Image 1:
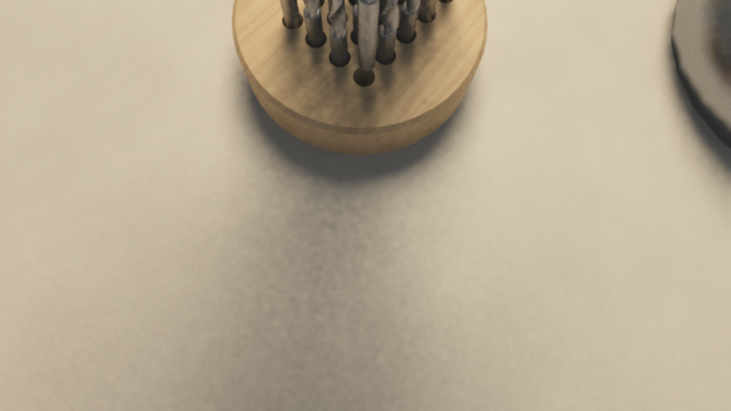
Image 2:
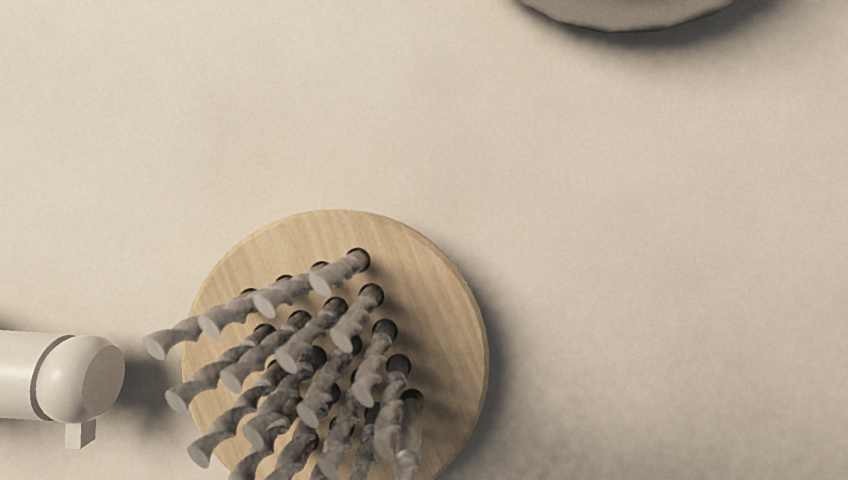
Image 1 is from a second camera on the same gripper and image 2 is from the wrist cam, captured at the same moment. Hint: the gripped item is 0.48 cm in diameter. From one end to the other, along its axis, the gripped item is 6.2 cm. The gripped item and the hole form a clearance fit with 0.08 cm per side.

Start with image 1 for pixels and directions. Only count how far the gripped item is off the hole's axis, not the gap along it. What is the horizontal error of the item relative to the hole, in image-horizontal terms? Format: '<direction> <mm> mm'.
right 0.6 mm

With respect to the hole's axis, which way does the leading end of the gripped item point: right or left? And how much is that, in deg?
0°

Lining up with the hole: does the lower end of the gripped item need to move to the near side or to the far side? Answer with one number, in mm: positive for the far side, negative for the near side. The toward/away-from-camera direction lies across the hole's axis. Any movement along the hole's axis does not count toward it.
-0.4

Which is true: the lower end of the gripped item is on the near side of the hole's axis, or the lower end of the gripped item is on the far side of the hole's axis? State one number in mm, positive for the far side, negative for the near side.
0.4
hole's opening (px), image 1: (364, 76)
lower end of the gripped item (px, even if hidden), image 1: (366, 64)
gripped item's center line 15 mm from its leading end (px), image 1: (367, 30)
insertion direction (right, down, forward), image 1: [-0.02, 0.25, 0.97]
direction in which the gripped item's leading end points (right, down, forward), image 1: [-0.01, 0.25, 0.97]
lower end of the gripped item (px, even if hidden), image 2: (411, 407)
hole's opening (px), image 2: (412, 401)
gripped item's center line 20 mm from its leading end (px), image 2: (408, 444)
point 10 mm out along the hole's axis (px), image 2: (410, 416)
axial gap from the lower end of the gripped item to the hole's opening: 6.1 mm
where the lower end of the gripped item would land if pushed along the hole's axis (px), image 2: (412, 398)
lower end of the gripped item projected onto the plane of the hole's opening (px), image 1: (366, 75)

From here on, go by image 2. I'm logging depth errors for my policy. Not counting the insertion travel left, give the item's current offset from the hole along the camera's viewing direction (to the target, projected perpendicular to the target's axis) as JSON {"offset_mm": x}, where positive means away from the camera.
{"offset_mm": -0.7}

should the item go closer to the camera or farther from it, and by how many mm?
farther from the camera, 0.7 mm
